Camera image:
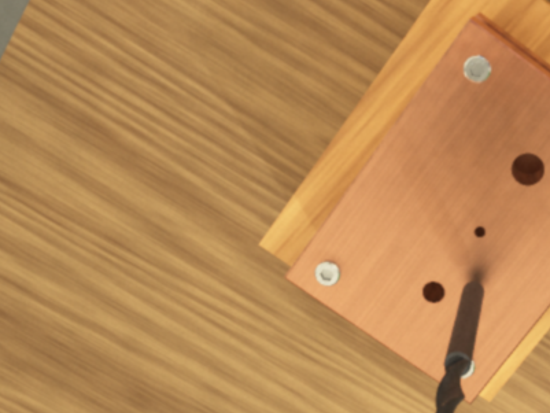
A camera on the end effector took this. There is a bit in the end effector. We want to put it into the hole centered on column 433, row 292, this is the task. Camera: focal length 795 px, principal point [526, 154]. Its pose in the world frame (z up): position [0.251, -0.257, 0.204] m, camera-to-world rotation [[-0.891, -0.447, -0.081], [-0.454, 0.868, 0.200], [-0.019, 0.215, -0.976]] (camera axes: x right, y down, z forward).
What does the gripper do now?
Shift the bit 0.62 cm left and 0.32 cm farther from the camera. Then push it straight in.

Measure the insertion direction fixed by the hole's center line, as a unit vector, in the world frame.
[0.00, 0.00, -1.00]

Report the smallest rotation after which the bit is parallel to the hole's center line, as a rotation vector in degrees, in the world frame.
[0, 0, 0]

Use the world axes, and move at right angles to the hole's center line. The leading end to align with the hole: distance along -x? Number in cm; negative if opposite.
-0.55

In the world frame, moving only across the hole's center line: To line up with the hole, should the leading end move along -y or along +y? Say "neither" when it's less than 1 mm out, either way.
+y

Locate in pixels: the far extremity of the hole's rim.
[430, 302]

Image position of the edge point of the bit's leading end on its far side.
[470, 300]

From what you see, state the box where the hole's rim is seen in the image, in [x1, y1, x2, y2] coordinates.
[422, 281, 445, 303]

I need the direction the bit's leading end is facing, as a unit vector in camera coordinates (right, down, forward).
[0.02, -0.22, 0.98]

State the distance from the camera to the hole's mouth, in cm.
13.4 cm

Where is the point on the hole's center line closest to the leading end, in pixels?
[431, 298]

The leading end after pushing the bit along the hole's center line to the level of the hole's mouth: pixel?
[474, 284]
